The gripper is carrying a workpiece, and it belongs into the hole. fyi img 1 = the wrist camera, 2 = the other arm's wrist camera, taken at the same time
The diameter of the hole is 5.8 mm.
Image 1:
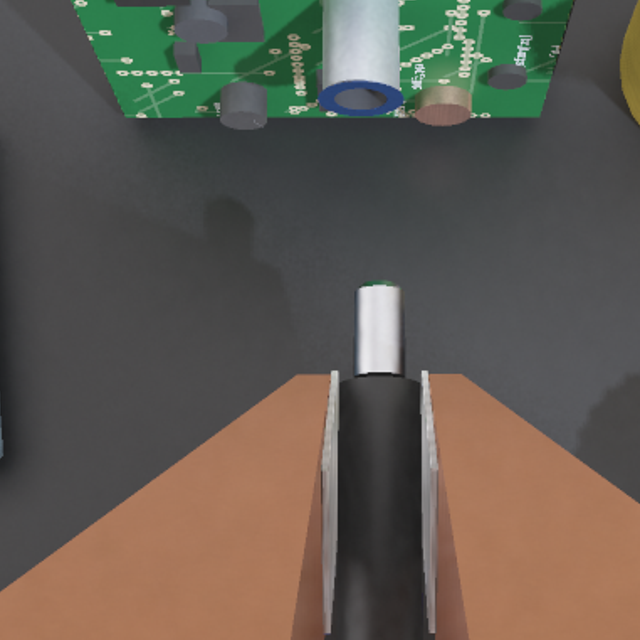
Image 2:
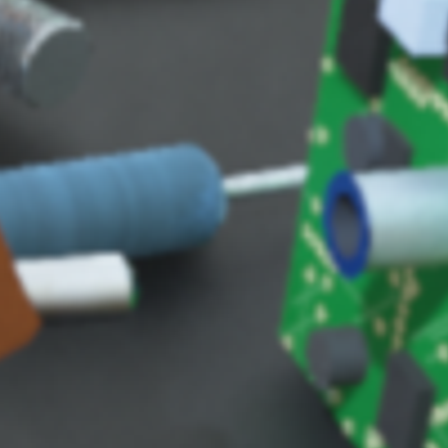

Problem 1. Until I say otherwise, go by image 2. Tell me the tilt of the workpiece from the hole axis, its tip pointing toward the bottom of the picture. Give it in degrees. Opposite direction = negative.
0
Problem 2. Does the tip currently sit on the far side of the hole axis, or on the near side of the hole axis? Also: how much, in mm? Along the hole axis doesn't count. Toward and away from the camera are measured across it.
0 mm
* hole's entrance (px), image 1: [360, 99]
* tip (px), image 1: [379, 285]
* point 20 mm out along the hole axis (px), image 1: [360, 274]
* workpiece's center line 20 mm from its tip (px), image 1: [379, 469]
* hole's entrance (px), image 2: [346, 225]
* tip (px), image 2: [128, 286]
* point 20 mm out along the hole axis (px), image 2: [128, 243]
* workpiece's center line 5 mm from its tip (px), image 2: [70, 291]
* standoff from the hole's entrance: 20 mm
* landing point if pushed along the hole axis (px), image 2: [350, 265]
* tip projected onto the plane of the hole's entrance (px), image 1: [379, 109]
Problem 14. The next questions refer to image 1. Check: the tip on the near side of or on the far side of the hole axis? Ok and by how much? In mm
3 mm to the far side
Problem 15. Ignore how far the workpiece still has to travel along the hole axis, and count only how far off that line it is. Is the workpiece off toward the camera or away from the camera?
away from the camera
